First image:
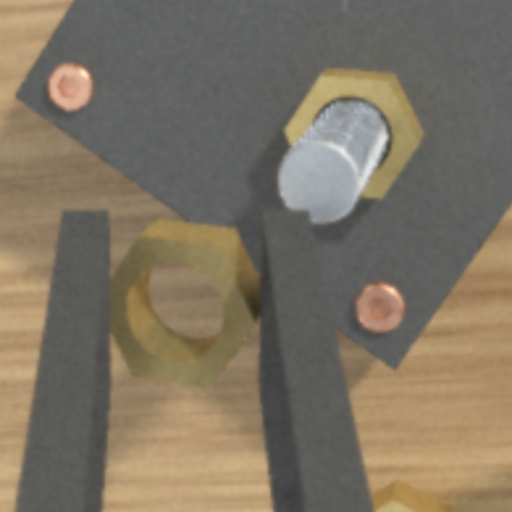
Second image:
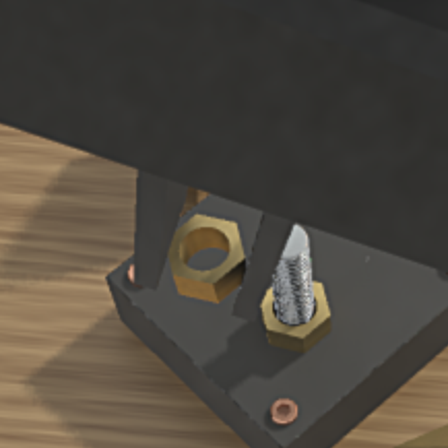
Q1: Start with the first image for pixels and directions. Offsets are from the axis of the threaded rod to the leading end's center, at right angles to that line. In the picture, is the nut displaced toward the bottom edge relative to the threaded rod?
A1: Yes
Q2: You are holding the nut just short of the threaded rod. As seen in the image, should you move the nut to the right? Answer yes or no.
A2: Yes
